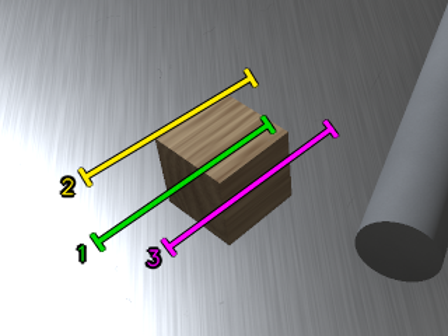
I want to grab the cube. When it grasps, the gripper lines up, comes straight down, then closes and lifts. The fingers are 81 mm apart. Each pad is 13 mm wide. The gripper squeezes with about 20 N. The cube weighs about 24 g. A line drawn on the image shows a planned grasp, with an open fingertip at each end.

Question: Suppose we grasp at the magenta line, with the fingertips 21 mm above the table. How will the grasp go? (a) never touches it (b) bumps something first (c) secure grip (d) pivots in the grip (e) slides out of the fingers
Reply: c
